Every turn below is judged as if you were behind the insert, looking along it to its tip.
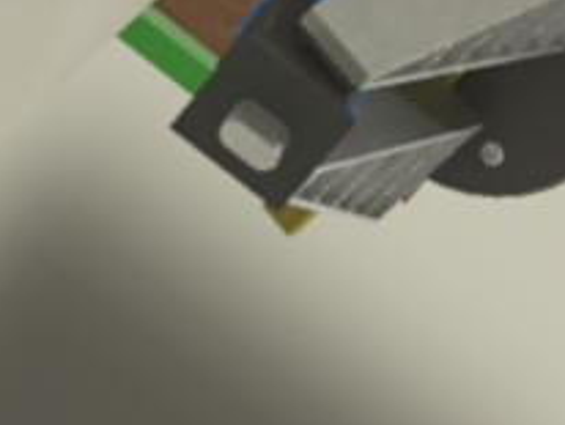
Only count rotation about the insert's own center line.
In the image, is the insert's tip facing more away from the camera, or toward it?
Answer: toward
